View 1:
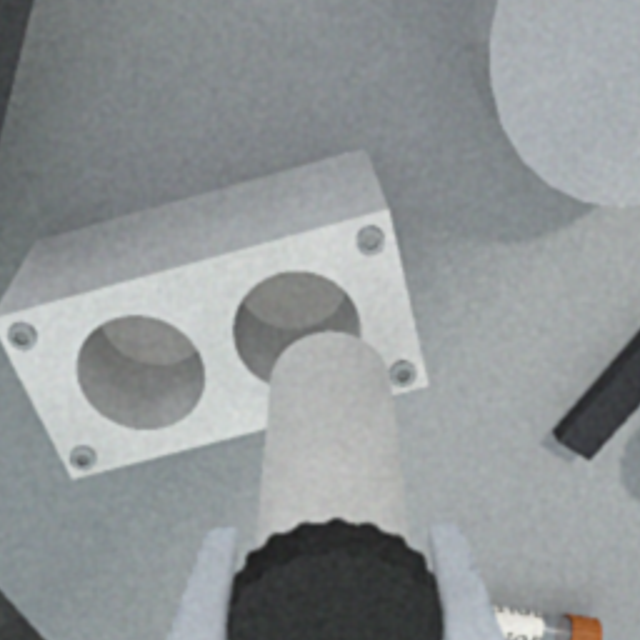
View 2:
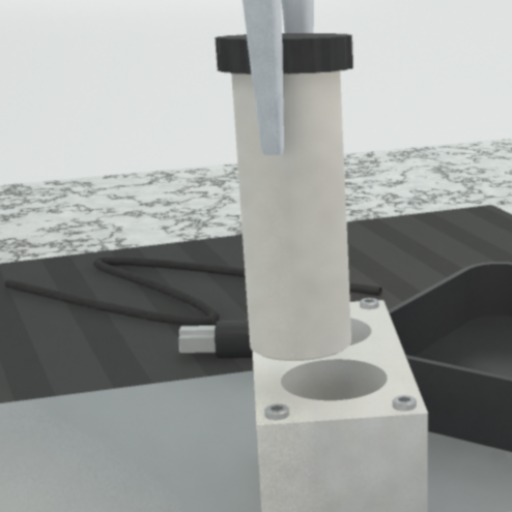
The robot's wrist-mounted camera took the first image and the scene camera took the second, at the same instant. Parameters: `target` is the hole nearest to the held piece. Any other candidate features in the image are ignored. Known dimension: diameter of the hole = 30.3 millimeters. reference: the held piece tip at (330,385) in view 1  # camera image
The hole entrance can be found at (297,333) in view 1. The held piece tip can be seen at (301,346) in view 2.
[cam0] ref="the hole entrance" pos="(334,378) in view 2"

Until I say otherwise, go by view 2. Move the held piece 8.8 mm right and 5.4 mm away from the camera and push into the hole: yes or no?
No. Swing the held piece's rear end 3 deg towards the camera, pivoting on its tip. Then make that move, and guide it straight in.

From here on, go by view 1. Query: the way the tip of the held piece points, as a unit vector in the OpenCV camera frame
[-0.03, -0.59, 0.80]

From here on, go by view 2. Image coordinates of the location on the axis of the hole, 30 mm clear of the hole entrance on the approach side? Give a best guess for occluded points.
(331,279)

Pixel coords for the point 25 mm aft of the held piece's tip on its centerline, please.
(296,258)

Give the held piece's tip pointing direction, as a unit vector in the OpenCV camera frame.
[0.01, 0.95, 0.30]

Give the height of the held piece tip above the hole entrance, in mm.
12.5

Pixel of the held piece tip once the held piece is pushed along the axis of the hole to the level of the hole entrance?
(303,387)

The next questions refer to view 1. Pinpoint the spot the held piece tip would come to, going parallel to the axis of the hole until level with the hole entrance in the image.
(327,361)

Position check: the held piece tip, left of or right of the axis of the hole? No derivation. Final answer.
right
